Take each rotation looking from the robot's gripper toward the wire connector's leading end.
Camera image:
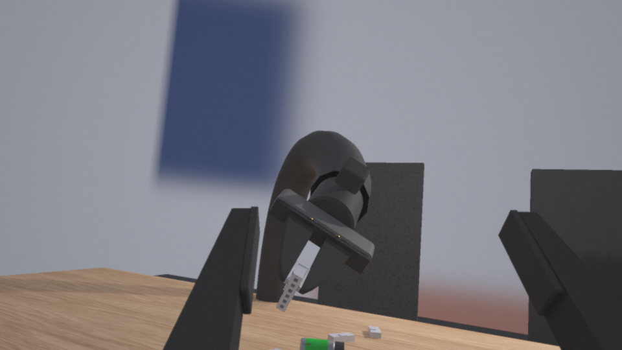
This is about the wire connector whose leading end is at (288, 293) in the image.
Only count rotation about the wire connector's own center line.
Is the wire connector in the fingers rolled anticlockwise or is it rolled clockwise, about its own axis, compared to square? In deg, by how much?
5 degrees clockwise

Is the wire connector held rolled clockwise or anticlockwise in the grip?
Clockwise
